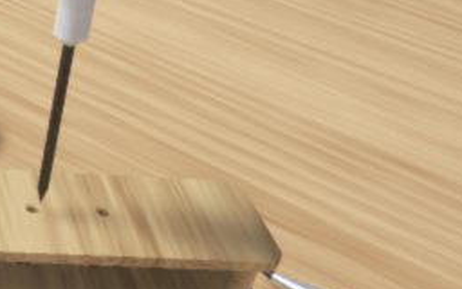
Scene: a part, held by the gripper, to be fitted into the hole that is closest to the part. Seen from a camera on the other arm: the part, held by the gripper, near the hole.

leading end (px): (40, 201)
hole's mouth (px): (33, 208)
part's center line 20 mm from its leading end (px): (54, 126)
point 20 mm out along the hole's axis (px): (50, 133)
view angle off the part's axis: 54°
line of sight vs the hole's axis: 56°

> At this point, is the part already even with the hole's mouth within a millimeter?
no
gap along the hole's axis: 3 mm
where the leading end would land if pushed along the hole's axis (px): (37, 213)

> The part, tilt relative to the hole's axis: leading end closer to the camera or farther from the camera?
farther

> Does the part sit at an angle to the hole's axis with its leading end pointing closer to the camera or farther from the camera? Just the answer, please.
farther

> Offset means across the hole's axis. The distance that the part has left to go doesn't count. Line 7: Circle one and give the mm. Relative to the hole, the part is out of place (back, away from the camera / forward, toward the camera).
Forward, toward the camera, 2 mm

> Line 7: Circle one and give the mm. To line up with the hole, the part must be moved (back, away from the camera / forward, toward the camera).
Back, away from the camera, 2 mm

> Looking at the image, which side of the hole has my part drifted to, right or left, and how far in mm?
Right, 1 mm

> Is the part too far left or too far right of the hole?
right
